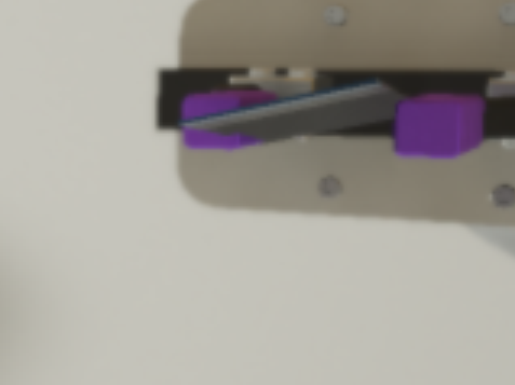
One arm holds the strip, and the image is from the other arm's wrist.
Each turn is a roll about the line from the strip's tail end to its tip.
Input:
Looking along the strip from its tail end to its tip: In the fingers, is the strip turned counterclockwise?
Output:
No
